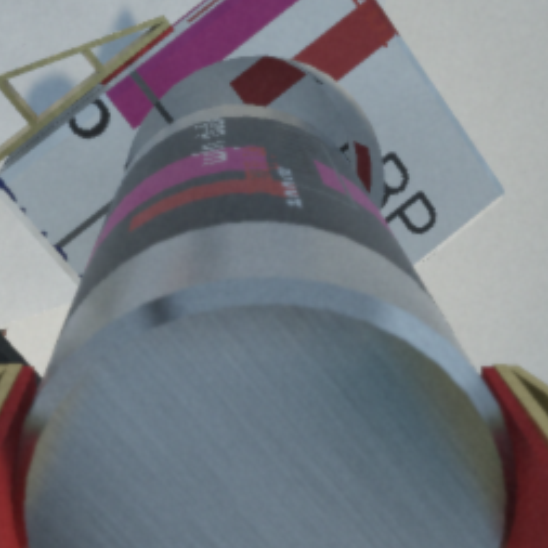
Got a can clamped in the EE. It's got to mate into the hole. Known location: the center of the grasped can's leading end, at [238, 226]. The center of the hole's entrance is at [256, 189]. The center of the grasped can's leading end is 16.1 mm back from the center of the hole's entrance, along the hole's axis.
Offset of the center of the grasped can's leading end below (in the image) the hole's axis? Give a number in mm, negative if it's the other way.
4
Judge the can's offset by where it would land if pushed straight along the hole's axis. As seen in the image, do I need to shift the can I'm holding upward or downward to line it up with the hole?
upward
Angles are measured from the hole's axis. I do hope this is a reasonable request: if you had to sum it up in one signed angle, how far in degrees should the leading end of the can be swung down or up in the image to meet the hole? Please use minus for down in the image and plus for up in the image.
-5.4°
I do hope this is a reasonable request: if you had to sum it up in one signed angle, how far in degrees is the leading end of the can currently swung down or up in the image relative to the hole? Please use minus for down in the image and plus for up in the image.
+5.4°
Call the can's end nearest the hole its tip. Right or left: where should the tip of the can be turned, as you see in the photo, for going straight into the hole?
left
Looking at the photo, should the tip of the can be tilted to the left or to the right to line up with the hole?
To the left.
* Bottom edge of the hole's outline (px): [255, 316]
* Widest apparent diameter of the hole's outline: 267 px
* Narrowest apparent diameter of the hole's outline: 254 px
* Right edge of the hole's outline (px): [384, 185]
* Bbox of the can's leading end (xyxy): [121, 112, 356, 332]
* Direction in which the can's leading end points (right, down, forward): [0.01, -0.26, 0.97]
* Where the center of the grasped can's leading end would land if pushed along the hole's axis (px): [225, 208]
